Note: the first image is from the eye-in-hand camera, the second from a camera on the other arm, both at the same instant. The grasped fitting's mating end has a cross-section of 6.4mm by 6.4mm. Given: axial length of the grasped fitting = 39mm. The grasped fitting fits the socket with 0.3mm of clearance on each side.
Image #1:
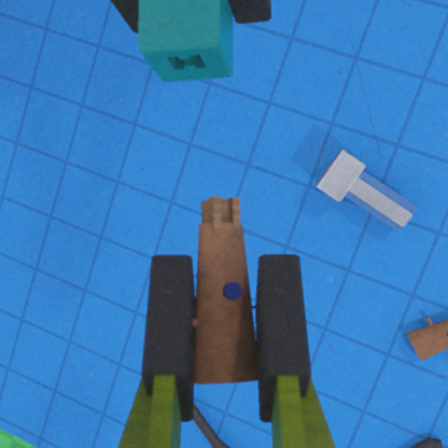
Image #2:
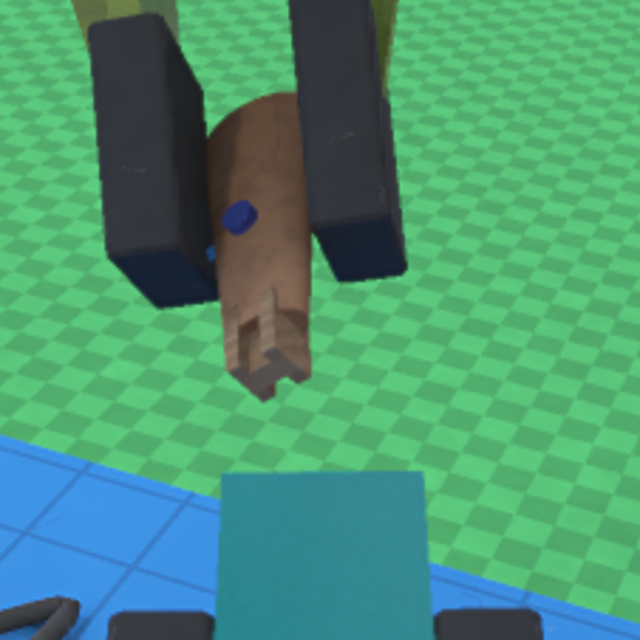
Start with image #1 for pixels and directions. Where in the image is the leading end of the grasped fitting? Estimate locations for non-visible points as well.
(220, 199)

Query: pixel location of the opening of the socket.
(186, 62)

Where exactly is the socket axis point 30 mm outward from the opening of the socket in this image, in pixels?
(186, 202)

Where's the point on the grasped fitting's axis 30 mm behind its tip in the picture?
(225, 338)

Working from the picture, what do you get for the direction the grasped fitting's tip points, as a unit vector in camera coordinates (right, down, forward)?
[-0.03, -0.99, 0.17]

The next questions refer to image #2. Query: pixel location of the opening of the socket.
(321, 520)

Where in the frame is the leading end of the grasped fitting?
(268, 375)

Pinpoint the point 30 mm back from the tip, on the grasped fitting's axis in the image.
(261, 182)

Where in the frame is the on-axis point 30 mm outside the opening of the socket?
(319, 287)

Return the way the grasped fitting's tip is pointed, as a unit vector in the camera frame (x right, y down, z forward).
[0.02, 0.79, -0.61]

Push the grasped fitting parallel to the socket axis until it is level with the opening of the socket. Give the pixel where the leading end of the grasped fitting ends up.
(264, 590)

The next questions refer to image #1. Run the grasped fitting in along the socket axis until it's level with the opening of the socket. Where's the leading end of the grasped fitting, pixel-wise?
(219, 77)

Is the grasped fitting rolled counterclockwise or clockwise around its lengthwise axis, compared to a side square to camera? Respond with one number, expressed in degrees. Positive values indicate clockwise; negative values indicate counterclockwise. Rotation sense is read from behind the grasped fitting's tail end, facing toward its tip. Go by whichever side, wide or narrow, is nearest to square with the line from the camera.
26

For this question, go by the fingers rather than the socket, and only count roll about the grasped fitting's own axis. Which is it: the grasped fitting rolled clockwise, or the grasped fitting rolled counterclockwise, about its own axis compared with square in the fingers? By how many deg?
Clockwise, 26 deg

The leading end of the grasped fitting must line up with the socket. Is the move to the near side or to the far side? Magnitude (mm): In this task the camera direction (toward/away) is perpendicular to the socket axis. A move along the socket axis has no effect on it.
Near side, 8.7 mm

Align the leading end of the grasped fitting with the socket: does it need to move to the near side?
Yes

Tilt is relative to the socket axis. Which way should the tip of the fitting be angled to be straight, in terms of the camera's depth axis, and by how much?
Toward the camera, 2°

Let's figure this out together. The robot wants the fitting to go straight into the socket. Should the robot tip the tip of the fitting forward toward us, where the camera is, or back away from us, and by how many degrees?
Forward toward us, 2 degrees.

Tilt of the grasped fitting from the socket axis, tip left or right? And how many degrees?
Left, 2 deg

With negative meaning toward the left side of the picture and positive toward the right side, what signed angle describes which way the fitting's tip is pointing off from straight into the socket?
-2°

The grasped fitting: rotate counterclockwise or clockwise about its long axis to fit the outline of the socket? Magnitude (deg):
Counterclockwise, 35 deg

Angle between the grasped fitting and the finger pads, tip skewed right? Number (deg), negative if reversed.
-2

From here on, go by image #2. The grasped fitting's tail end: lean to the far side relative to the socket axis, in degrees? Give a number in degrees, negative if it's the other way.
-2

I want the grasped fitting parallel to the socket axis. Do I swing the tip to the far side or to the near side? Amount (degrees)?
Near side, 2 deg

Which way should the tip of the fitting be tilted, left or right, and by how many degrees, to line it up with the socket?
Left, 2 degrees

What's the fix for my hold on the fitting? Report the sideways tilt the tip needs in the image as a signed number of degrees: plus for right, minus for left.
-2°
